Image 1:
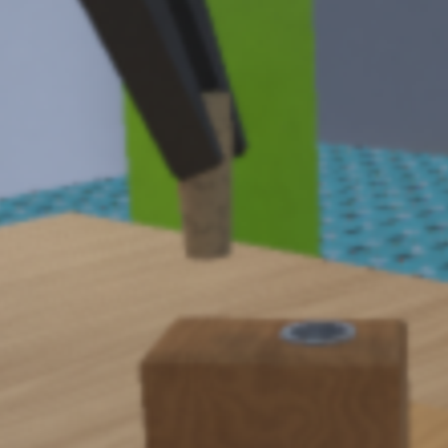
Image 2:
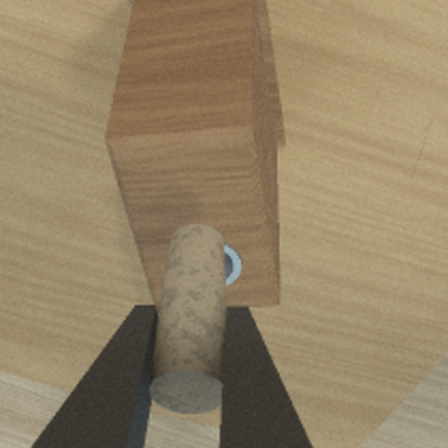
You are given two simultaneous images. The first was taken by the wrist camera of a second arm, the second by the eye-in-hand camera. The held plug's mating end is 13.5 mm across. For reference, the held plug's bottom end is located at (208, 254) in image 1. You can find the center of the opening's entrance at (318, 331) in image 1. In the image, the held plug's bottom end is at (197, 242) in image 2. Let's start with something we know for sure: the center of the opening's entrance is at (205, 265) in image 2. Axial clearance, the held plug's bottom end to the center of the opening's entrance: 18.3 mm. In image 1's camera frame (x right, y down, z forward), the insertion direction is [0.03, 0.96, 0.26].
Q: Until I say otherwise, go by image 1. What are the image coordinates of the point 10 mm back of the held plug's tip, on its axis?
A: (206, 214)
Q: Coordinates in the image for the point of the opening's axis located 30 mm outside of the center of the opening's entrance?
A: (314, 209)
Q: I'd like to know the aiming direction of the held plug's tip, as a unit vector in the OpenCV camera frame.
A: [0.03, 0.96, 0.26]
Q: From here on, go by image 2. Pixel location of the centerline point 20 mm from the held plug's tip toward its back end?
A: (192, 314)
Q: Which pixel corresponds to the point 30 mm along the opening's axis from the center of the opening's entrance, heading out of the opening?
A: (200, 362)
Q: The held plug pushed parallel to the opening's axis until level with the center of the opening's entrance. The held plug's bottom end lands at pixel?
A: (201, 185)
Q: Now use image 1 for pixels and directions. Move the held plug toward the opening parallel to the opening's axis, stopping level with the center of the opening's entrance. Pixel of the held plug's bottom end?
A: (213, 326)
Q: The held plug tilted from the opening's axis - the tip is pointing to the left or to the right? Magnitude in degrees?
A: 0.0 deg
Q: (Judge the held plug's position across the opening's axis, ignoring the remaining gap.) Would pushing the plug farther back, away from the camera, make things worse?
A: Yes
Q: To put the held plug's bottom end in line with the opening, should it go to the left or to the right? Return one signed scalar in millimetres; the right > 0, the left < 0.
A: 25.7
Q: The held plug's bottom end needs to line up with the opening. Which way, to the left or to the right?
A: right
